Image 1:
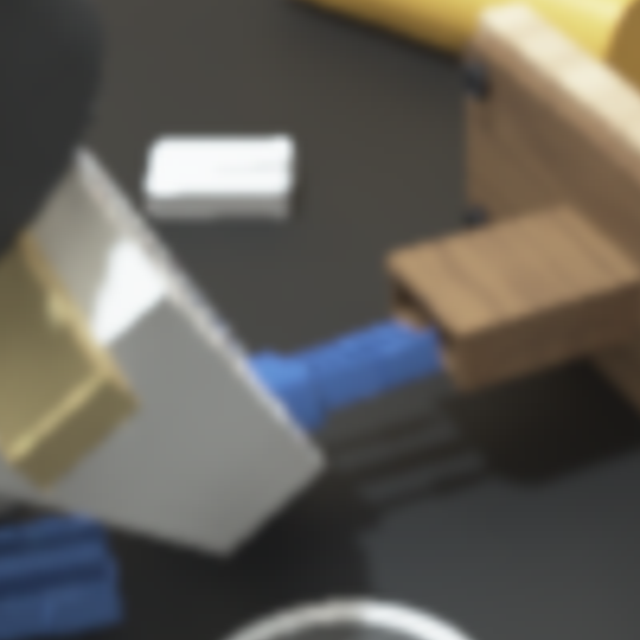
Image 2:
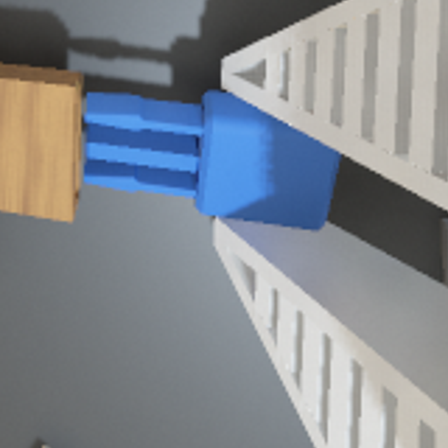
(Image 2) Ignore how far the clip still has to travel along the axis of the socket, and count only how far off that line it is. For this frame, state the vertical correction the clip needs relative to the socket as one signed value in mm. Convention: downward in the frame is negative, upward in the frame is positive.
-1.3 mm

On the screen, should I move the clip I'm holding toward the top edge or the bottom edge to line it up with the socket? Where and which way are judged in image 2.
bottom

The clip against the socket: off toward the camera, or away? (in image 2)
away

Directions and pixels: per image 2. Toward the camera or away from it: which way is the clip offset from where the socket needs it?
Away

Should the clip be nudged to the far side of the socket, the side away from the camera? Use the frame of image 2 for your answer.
No

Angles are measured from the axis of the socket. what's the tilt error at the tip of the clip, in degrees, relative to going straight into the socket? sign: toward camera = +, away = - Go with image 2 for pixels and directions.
+4°

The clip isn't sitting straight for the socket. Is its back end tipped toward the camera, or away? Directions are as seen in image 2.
Away

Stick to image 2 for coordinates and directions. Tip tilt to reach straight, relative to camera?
4° away from the camera.
